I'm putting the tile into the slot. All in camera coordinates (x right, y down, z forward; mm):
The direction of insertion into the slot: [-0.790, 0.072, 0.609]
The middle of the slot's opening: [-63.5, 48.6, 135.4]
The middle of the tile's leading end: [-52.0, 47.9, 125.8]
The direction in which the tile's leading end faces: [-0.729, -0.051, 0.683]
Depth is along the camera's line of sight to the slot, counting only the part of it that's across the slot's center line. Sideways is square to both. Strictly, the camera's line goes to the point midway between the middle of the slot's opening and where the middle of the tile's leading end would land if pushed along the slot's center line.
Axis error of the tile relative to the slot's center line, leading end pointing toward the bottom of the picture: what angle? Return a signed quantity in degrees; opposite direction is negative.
-8.8
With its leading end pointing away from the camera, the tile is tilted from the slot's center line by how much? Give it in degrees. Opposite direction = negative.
1.2
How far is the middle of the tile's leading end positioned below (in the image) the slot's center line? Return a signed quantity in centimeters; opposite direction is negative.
0.06
